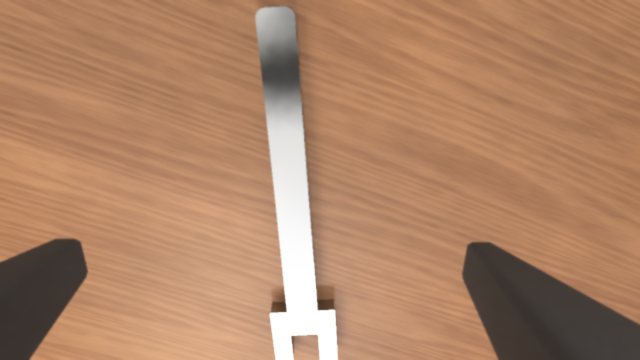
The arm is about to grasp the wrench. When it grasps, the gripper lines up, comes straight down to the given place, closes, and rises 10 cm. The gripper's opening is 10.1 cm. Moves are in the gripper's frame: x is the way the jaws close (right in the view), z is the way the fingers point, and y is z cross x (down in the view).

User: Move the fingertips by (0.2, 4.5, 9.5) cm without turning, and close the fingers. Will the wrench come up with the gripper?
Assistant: Yes.

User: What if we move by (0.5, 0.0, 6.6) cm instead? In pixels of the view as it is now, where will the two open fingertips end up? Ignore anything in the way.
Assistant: (178, 163) and (425, 166)

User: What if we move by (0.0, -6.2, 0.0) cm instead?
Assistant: (21, 3) and (510, 11)
